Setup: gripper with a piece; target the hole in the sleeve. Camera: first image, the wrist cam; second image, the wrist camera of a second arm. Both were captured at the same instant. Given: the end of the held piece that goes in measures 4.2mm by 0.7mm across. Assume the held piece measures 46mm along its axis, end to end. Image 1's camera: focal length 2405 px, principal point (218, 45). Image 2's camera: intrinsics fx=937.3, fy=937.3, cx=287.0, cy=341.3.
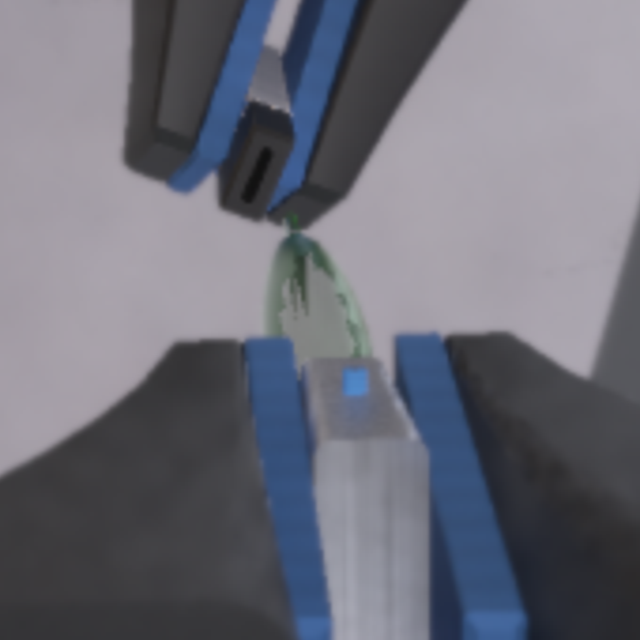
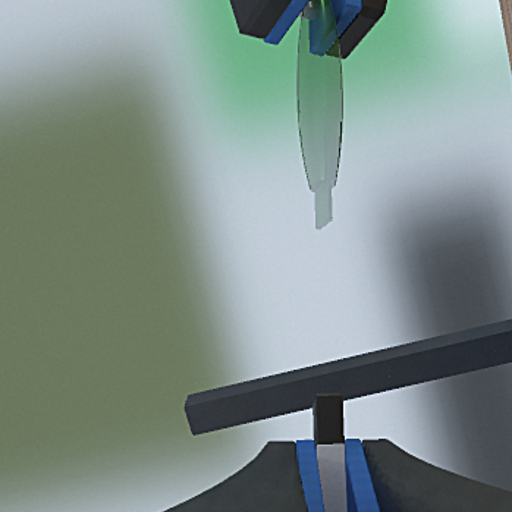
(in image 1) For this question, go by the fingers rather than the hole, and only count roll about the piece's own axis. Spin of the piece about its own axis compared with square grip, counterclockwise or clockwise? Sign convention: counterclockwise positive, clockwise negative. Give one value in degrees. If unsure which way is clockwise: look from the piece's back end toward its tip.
0
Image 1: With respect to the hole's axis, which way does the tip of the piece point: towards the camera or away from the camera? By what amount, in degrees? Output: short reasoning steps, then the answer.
Tip at (290, 243)
30 mm back along its center line: (336, 426)
If it were straight, that would be at (323, 453)
The difference has a component of 24.8 px towards the camera
At about 18.55 px/mm, that's 24.8 / 18.55 = 1.3 mm
Its back end leans asin(1.3 / 30) = 2° that way, so its tip points away from the camera
So: Away, 2 degrees
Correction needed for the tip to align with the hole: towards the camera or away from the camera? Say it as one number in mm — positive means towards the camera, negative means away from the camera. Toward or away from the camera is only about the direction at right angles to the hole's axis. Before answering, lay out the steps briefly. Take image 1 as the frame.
Image 1: tip at (290, 243), hole at (257, 175)
Image 2: tip at (324, 224), hole at (327, 399)
Let g be the gap along the axis, d the offset away from image 1's camera, and s the offset to the right in image 1
s ≈ 1.5 mm
In image 1 it looks 4.4 mm out along the axis: 0.32 g + 0.95 d - 0.01 s = 4.4
In image 2 it looks 22.7 mm out along the axis: 0.97 g - 0.2 d + 0.13 s = 22.7
Solving: g = 22.6 mm, d = -3.0 mm
So: -3.0
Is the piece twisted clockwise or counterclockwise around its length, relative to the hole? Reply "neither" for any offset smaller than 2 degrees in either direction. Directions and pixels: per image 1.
Counterclockwise
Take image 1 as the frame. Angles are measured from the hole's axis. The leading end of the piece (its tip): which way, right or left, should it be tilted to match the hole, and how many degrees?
Right, 2°
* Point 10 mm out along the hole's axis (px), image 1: (263, 223)
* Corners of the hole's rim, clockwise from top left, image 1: (262, 145), (275, 150), (252, 205), (239, 200)
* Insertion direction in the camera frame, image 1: [-0.03, -0.27, 0.96]
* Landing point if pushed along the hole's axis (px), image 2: (330, 392)
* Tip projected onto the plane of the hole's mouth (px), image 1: (272, 132)
